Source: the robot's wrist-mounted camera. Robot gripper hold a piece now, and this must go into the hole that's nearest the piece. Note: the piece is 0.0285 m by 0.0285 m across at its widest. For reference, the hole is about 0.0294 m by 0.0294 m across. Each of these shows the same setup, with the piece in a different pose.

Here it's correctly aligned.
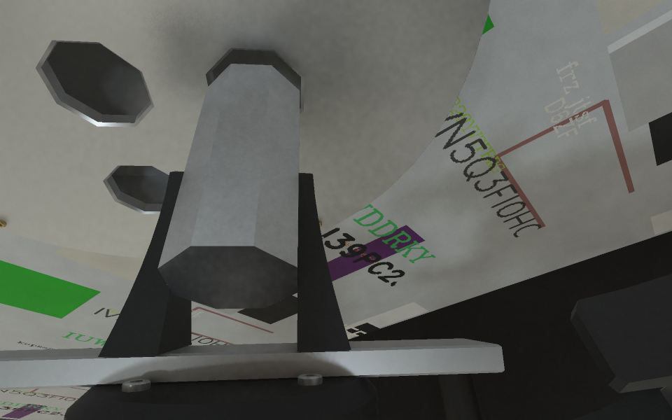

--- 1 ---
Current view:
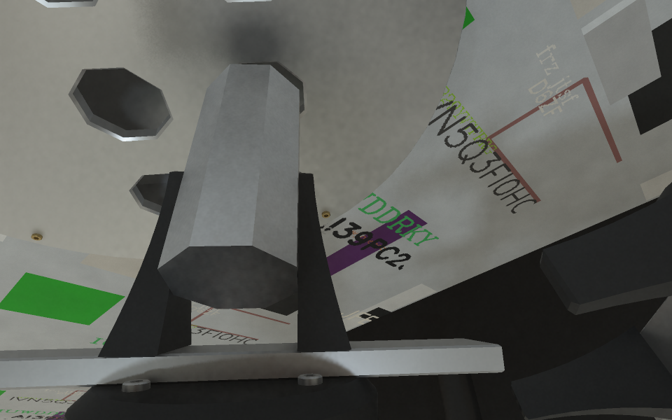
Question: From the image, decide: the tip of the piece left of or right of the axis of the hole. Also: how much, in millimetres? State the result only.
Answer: Left, 3 mm

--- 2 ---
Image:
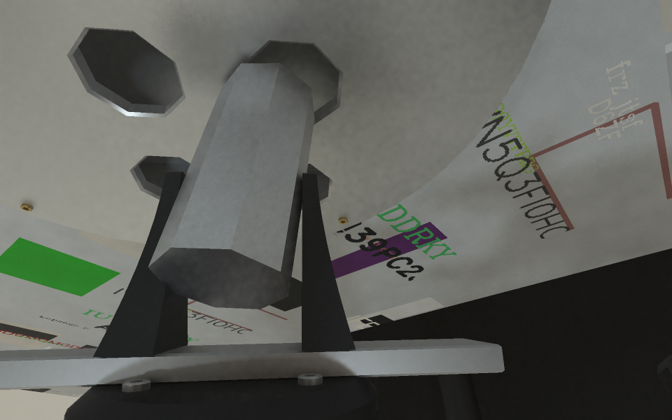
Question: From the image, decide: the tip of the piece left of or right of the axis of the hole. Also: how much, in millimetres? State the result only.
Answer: Left, 7 mm

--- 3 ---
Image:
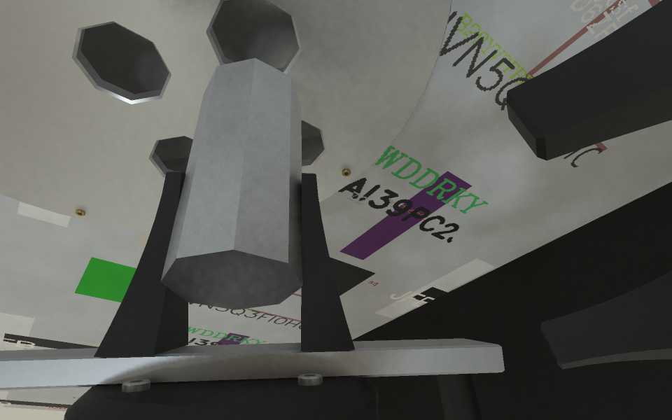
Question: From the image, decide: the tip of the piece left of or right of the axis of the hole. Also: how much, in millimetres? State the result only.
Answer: Right, 2 mm
